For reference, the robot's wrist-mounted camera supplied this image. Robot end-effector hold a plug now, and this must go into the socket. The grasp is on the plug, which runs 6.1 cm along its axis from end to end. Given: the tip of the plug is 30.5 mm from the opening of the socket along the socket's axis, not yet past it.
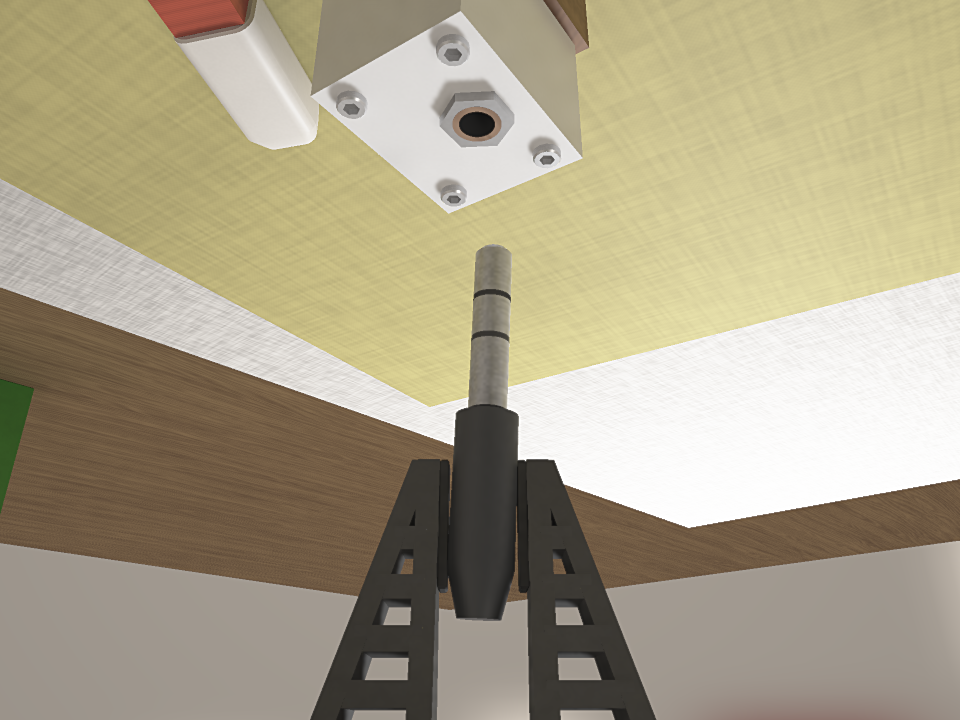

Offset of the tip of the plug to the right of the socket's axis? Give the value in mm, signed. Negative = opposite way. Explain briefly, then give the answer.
Tip at [494, 250], socket at [477, 124]
Gap along the axis ≈ 30.5 mm
Pushed straight in, it lands at [493, 115]
Its miss has a component of 16.1 px to the right
Scale that way ≈ 5.2 px/mm
Offset = 16.1 / 5.2 = 3.1 mm
Answer: 3.1
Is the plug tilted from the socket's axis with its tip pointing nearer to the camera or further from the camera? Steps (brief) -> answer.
If it were straight, the plug would be seen about 56° from end-on
It's seen about 61° from end-on
Its back end leans 61 - 56 = 5° further from the camera, so its tip points nearer to the camera
Answer: Nearer
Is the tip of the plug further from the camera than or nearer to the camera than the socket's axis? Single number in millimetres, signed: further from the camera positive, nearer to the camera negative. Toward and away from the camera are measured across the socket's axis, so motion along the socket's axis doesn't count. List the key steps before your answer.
Tip at [494, 250], socket at [477, 124]
Gap along the axis ≈ 30.5 mm
Pushed straight in, it lands at [493, 115]
Its miss has a component of 8.5 px nearer to the camera
Scale that way ≈ 3.69 px/mm
Offset = 8.5 / 3.69 = 2.3 mm
Answer: -2.3
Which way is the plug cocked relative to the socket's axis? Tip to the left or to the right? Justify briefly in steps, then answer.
Tip at [494, 250]
50 mm back along its center line: [481, 542]
If it were straight, that would be at [496, 538]
The difference has a component of 14.0 px to the left
At about 6.74 px/mm, that's 14.0 / 6.74 = 2.1 mm
Its back end leans asin(2.1 / 50) = 2° that way, so its tip points to the right
Answer: Right
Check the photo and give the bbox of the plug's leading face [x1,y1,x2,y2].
[481, 244, 506, 256]
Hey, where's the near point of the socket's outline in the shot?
[476, 111]
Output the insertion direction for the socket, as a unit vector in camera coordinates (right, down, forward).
[0.00, -0.90, 0.43]
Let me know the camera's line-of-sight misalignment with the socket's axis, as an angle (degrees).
48
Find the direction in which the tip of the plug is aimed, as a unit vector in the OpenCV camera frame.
[0.04, -0.93, 0.36]
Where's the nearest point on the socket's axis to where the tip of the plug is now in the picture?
[476, 257]
